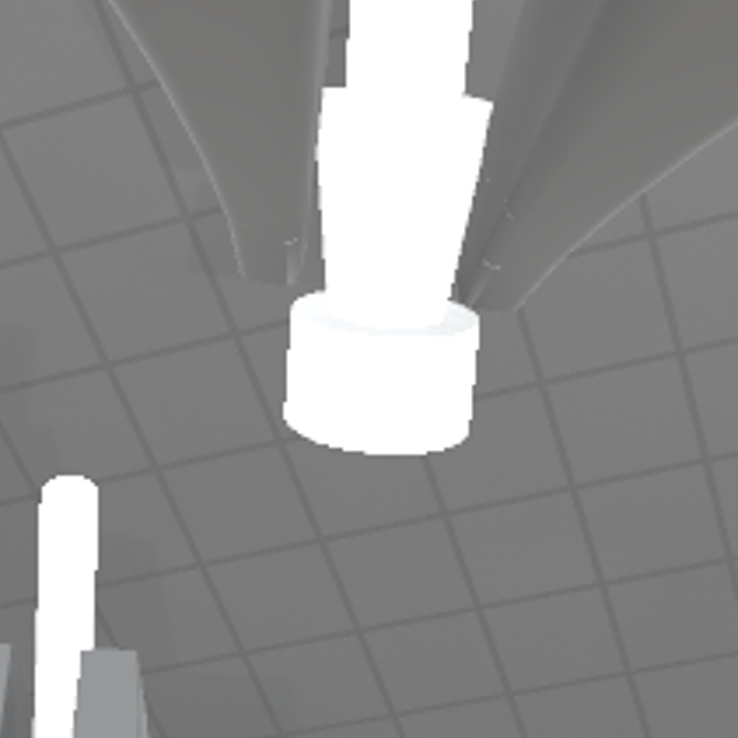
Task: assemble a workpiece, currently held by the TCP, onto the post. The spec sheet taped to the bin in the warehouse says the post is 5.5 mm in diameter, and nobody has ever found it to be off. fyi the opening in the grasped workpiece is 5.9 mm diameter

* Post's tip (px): [70, 484]
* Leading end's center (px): [376, 423]
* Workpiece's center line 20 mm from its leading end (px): [394, 214]
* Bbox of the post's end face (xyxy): [48, 476, 91, 493]
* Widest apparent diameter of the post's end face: 43 px
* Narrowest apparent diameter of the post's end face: 17 px
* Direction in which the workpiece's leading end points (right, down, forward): [-0.07, 0.96, 0.28]
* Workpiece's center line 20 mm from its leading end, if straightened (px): [397, 216]
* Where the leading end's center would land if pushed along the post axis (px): [367, 514]
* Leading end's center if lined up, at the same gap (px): [73, 393]
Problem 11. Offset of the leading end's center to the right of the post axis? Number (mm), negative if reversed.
28.6
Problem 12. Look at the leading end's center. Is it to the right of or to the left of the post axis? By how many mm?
28.6 mm right
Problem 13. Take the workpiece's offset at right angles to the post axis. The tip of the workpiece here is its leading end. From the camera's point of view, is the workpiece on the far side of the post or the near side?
The near side
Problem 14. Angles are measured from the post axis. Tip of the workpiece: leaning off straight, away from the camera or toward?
Toward
